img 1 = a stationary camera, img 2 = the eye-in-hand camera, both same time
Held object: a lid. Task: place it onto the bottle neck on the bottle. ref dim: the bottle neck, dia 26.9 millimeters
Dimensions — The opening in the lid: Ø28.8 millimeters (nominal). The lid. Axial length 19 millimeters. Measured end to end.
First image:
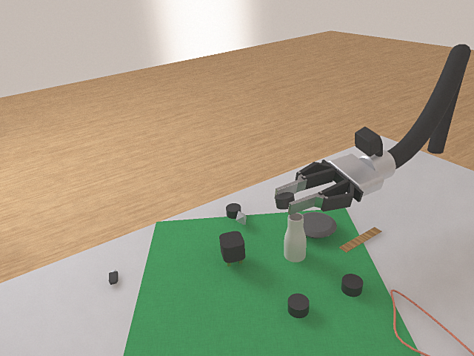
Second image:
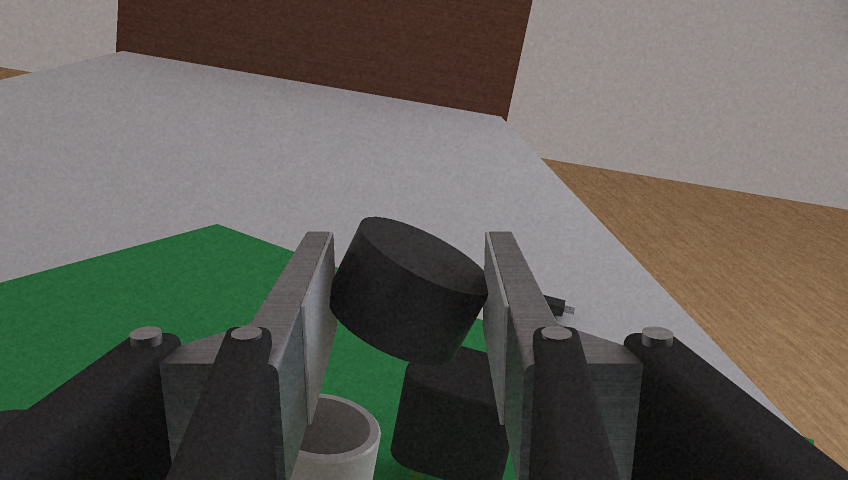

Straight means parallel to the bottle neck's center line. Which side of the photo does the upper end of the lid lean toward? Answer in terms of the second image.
The right.
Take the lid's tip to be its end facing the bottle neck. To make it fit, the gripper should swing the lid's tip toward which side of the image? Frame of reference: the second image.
Right
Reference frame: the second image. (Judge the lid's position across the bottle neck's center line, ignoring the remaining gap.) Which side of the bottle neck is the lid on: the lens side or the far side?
the far side
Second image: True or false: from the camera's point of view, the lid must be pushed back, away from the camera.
False
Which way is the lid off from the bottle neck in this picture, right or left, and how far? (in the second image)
Right, 11.8 mm
